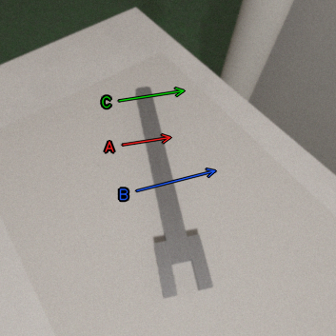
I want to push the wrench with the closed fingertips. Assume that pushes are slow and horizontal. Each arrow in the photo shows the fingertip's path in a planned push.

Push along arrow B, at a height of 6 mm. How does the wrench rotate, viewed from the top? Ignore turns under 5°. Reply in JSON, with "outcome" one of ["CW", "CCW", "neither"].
{"outcome": "CCW"}
